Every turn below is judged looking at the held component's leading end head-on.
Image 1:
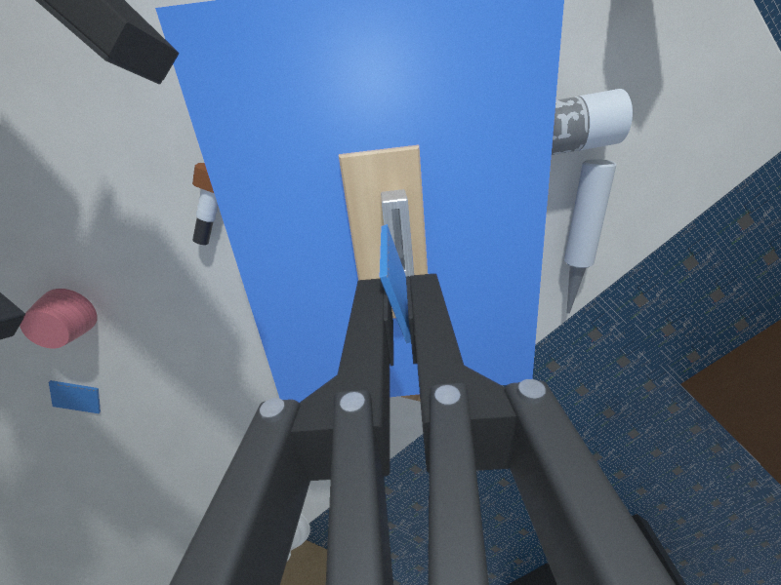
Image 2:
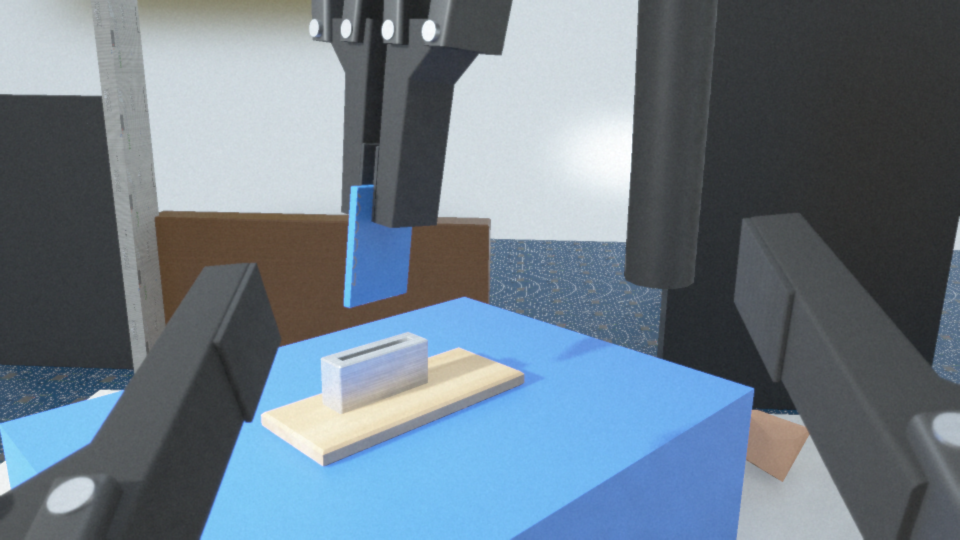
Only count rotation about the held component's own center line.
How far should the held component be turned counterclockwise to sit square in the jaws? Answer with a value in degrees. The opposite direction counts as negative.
12.3
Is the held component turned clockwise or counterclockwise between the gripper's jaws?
Clockwise
